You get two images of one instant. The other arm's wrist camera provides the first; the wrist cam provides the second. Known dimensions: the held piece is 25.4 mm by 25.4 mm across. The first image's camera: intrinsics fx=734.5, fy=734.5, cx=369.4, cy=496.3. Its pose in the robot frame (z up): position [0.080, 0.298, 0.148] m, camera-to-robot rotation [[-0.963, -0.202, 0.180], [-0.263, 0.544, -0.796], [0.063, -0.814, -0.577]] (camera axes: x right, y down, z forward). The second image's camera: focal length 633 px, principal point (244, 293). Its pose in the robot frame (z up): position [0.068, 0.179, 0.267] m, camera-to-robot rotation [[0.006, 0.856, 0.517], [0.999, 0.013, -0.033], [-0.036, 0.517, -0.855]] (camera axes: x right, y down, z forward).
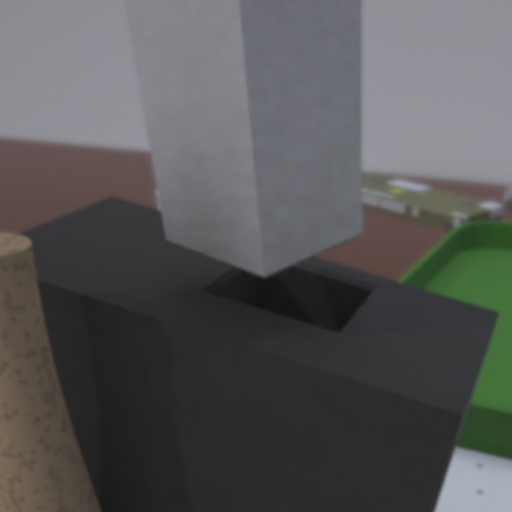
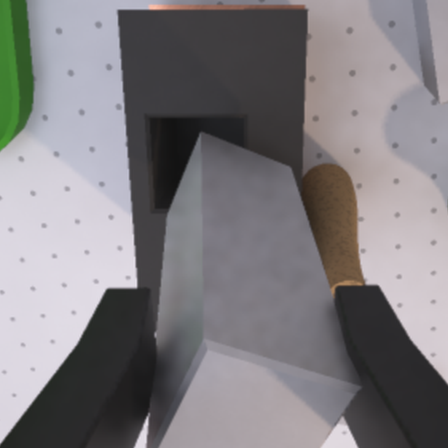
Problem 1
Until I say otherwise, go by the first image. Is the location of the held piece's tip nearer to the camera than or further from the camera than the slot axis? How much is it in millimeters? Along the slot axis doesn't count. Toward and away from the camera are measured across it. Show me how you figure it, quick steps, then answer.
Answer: The first image: leading end at (265, 241), slot at (296, 288)
The second image: leading end at (227, 190), slot at (197, 165)
Let g be the gap along the axis, d the offset away from the first image's camera, and s the offset to the right in the first image
s ≈ -7.1 mm
In the first image it looks 7.3 mm out along the axis: 0.93 g + 0.38 d + 0.01 s = 7.3
In the second image it looks 10.2 mm across the axis (right is positive): -0.69 d - 0.72 s = 10.2
Solving: g = 10.9 mm, d = -7.4 mm
=> 7.4 mm nearer
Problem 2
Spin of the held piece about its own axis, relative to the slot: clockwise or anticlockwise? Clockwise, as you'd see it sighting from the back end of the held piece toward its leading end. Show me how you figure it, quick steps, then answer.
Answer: Across its leading end, its midline runs from (217, 260) to (308, 223)
Matched to the slot, that would run from (239, 265) to (287, 219)
So it's rolled about 23° clockwise
=> clockwise
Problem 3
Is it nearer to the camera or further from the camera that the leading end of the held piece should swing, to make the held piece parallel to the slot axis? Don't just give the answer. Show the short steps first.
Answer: If it were straight, the held piece would be seen about 71° from end-on
It's seen about 69° from end-on
Its back end leans 71 - 69 = 2° nearer to the camera, so its leading end points further from the camera
=> nearer
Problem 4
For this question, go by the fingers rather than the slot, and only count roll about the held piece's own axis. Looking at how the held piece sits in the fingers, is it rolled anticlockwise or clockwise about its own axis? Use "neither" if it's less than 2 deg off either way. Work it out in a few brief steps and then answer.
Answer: Across its leading end, its midline runs from (217, 260) to (308, 223)
Square in the fingers, that would run from (240, 265) to (287, 219)
So it's rolled about 24° clockwise
=> clockwise
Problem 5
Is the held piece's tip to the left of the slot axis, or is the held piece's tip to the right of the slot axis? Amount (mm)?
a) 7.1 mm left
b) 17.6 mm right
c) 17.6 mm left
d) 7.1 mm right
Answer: a
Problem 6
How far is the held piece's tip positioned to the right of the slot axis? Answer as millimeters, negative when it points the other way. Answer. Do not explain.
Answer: -7.1
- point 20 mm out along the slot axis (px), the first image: (311, 187)
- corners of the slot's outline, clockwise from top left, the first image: (208, 290), (261, 252), (374, 286), (338, 330)
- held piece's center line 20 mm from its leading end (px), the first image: (255, 123)
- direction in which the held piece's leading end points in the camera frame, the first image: [-0.01, 0.76, 0.65]
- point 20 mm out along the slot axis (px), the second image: (189, 181)
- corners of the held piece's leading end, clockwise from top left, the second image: (203, 135), (285, 167), (250, 240), (171, 212)
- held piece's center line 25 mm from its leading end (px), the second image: (231, 233)
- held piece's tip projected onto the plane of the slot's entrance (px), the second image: (230, 181)
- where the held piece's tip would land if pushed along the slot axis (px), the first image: (259, 296)
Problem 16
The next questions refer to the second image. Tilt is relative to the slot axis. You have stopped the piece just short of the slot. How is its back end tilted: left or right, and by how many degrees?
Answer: Right, 6°
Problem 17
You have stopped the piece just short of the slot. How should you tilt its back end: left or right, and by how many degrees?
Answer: Left, 6°
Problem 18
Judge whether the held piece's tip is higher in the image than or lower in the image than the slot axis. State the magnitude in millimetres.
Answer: 4.4 mm lower
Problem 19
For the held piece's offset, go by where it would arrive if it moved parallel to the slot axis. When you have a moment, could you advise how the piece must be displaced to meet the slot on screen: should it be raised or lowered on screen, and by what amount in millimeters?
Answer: Raised, 4.4 mm
